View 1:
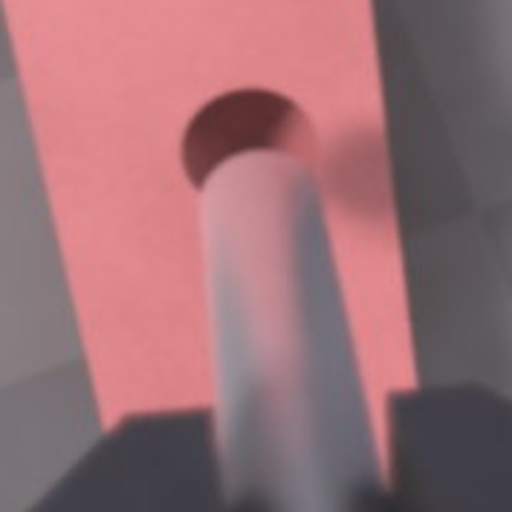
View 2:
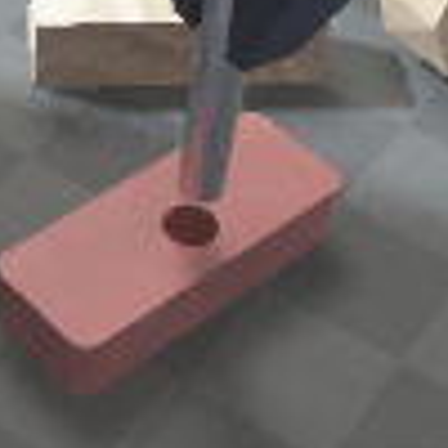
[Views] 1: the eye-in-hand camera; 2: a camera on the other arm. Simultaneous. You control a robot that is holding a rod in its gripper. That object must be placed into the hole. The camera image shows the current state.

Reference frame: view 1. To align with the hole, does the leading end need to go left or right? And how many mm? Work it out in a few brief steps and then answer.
Leading end at (260, 204), hole at (249, 150)
Gap along the axis ≈ 10.5 mm
Pushed straight in, it lands at (251, 141)
Its miss has a component of 3.4 px right
Scale that way ≈ 12.76 px/mm
Offset = 3.4 / 12.76 = 0.3 mm
Answer: Left, 0.3 mm

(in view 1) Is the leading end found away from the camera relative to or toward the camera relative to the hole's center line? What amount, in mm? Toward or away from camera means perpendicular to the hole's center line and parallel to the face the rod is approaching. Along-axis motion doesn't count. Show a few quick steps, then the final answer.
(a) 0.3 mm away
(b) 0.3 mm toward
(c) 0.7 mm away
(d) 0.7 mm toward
View 1: leading end at (260, 204), hole at (249, 150)
View 2: leading end at (200, 186), hole at (190, 225)
Let g be the gap along the axis, d the offset away from view 1's camera, and s the offset to the right in view 1
s ≈ 0.3 mm
In view 1 it looks 4.1 mm out along the axis: 0.45 g + 0.89 d = 4.1
In view 2 it looks 7.4 mm out along the axis: 0.68 g - 0.56 d - 0.48 s = 7.4
Solving: g = 10.5 mm, d = -0.7 mm
Answer: d

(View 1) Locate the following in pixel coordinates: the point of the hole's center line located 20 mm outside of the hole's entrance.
(267, 279)

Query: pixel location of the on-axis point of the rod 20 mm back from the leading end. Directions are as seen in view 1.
(284, 355)

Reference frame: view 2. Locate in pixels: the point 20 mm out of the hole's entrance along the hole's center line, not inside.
(202, 151)

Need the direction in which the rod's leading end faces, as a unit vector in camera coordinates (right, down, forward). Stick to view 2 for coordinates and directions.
[0.00, 0.67, 0.74]

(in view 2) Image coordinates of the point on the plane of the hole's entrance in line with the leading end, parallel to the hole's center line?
(193, 224)

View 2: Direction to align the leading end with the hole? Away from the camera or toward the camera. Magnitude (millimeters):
Toward, 0.4 mm

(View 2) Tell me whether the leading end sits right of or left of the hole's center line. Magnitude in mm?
Right, 0.7 mm

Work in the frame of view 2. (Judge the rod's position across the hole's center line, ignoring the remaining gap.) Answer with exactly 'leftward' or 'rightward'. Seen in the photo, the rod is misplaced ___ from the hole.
rightward
